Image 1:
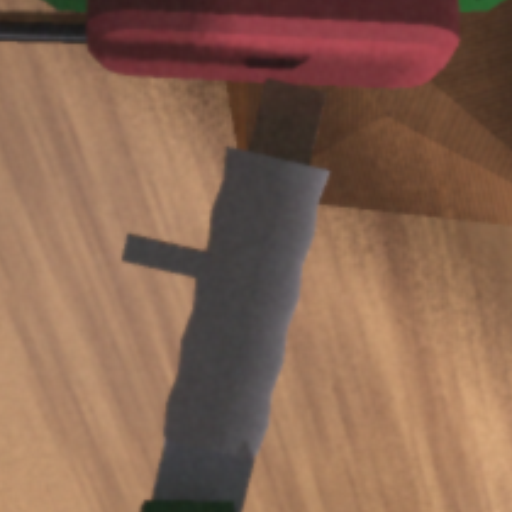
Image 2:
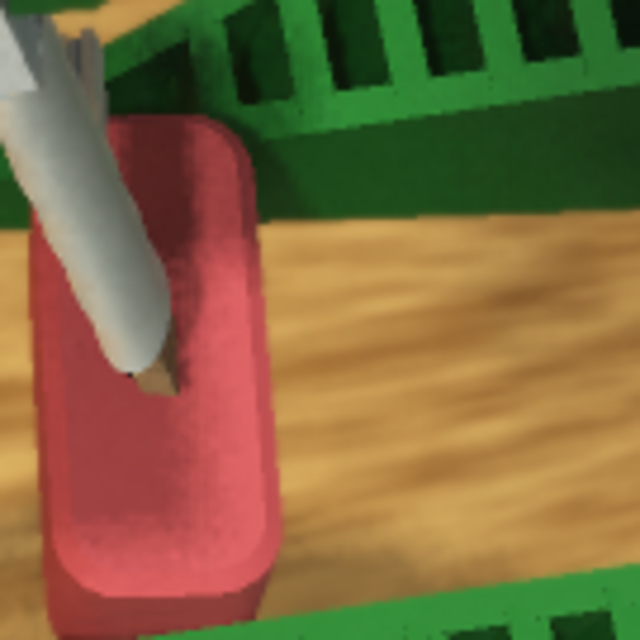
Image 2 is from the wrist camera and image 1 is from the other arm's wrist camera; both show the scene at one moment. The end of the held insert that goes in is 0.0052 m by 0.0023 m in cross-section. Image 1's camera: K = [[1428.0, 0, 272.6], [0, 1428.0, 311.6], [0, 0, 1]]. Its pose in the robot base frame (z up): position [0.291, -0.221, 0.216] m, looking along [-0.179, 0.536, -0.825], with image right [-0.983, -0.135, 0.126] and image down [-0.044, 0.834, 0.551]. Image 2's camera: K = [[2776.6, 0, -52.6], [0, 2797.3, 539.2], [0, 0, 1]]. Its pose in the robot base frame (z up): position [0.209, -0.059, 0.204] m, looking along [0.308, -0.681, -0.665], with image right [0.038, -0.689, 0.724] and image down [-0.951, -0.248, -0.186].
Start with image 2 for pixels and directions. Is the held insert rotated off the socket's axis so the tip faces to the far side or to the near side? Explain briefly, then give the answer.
Tip at (159, 362)
20 mm back along its center line: (64, 163)
If it were straight, that would be at (184, 216)
The difference has a component of 44.4 px to the far side
At about 17.9 px/mm, that's 44.4 / 17.9 = 2.5 mm
Its back end leans asin(2.5 / 20) = 7° that way, so its tip points to the near side
Final answer: near side
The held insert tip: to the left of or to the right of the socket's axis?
right
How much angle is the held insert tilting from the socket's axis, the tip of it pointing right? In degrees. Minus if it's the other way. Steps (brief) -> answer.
Tip at (159, 362)
20 mm back along its center line: (64, 163)
If it were straight, that would be at (184, 216)
The difference has a component of 126.8 px left
At about 19.49 px/mm, that's 126.8 / 19.49 = 6.5 mm
Its back end leans asin(6.5 / 20) = 19° that way, so its tip points right
Final answer: 19
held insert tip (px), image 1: (295, 85)
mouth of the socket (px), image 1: (270, 63)
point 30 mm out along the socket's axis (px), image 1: (266, 423)
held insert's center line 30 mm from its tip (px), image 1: (213, 433)
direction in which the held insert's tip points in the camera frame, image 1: [0.23, -0.97, -0.10]
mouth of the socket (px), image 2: (143, 343)
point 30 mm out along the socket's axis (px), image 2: (179, 109)
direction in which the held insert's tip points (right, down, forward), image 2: [0.31, 0.46, 0.83]
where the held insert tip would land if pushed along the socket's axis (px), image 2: (156, 375)
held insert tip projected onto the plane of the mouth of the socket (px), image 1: (295, 62)
